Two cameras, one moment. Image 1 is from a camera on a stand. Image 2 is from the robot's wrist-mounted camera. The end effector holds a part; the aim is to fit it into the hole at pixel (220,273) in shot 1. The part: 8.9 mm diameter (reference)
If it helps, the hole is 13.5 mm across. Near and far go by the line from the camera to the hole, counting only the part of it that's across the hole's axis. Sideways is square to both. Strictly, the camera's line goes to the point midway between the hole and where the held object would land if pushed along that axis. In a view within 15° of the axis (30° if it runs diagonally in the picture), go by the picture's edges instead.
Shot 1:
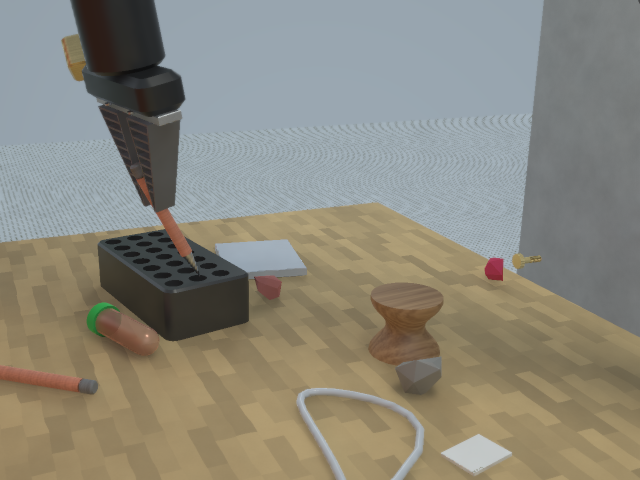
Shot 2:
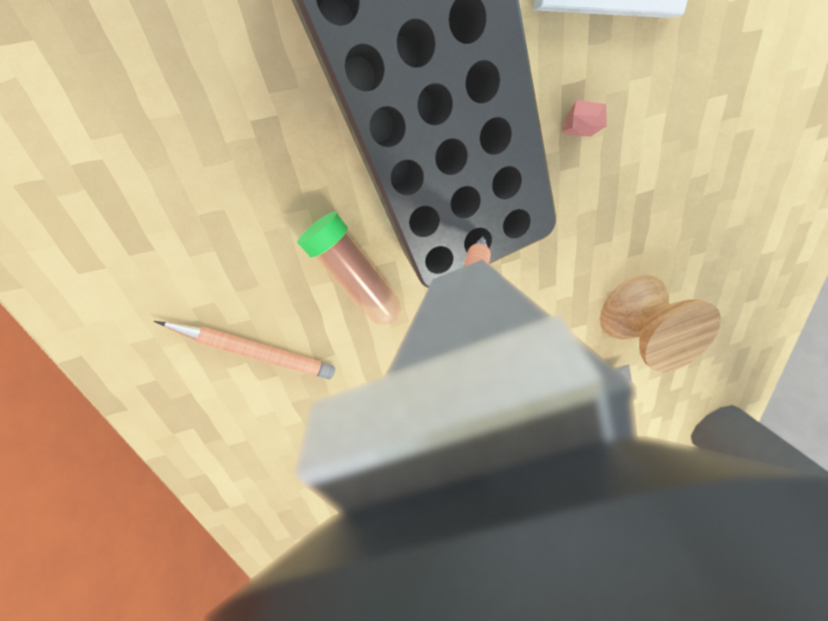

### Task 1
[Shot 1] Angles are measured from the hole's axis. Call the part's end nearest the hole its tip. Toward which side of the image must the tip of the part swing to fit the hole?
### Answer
Left

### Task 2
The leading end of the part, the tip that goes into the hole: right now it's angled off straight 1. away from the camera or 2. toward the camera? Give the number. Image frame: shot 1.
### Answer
1

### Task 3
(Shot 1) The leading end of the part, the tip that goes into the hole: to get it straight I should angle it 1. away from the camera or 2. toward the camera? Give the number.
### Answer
2

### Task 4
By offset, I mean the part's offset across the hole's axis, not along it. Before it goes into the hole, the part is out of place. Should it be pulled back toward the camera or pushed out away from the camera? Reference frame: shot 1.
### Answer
Pushed out

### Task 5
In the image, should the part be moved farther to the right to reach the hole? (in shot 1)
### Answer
Yes

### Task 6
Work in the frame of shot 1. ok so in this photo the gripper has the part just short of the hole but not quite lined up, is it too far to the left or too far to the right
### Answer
too far to the left
